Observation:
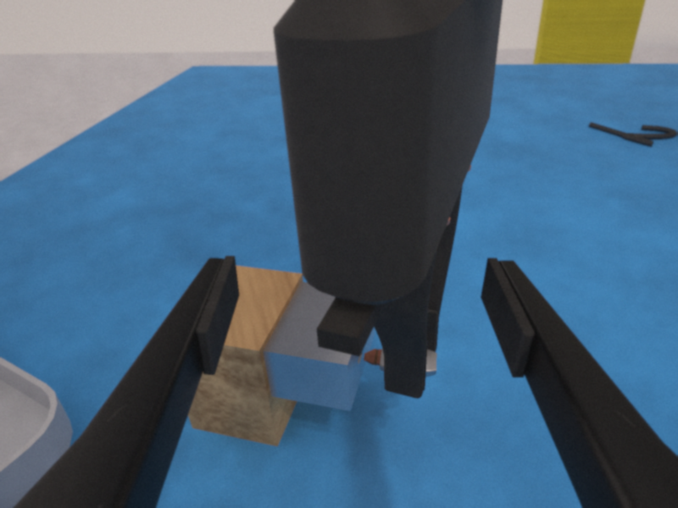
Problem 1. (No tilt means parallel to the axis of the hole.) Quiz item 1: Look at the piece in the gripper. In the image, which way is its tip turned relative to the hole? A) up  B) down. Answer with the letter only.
B
